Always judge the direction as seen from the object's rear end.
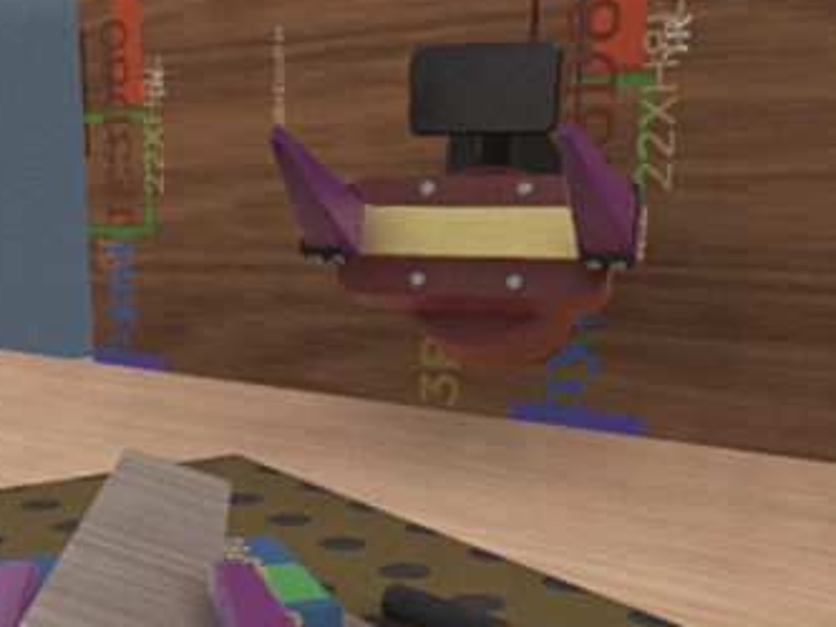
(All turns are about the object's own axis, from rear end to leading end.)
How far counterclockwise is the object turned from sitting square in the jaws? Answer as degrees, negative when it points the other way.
-18
